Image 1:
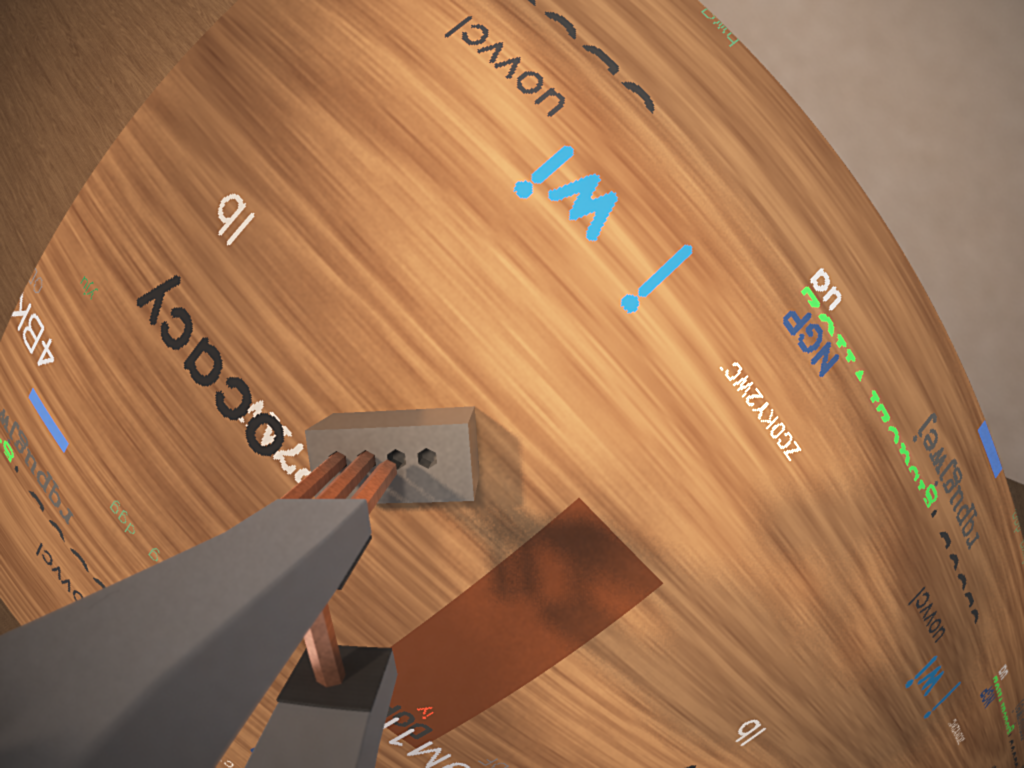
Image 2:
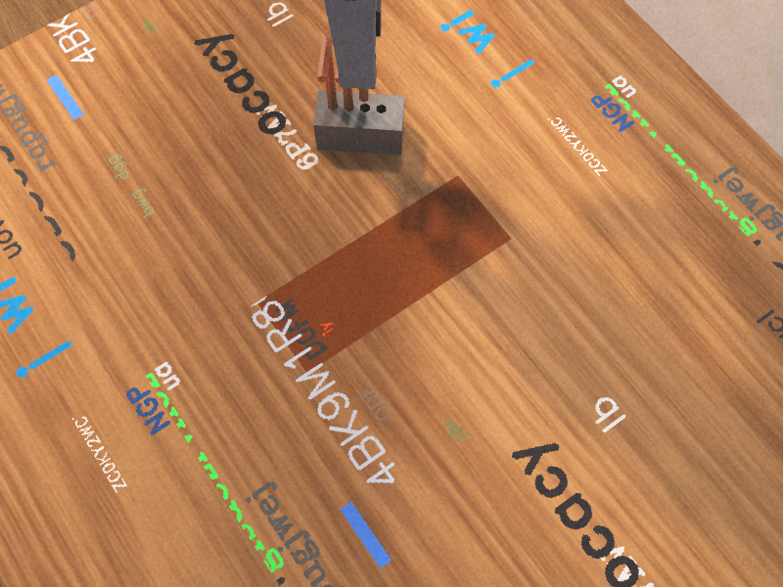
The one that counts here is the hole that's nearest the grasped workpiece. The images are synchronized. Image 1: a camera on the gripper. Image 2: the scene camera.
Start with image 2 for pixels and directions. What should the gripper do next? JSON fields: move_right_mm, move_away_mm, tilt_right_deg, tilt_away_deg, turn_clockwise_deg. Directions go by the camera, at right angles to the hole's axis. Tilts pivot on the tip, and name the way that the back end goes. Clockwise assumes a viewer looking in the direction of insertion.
{"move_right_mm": 0.4, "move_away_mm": -0.1, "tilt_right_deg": 0, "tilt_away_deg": 0, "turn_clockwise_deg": 0}
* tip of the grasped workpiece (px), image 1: (388, 468)
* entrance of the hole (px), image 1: (396, 459)
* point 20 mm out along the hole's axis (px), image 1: (382, 478)
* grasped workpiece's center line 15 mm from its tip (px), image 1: (376, 484)
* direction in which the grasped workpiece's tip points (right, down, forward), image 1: [0.02, -0.14, 0.99]
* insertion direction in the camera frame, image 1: [0.02, -0.14, 0.99]
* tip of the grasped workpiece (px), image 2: (364, 98)
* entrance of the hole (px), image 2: (365, 107)
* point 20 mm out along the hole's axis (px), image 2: (364, 90)
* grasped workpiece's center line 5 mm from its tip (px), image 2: (363, 94)
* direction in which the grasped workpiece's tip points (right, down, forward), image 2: [0.00, 0.39, 0.92]
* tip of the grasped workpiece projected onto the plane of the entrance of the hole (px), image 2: (364, 107)
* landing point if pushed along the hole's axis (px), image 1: (395, 459)
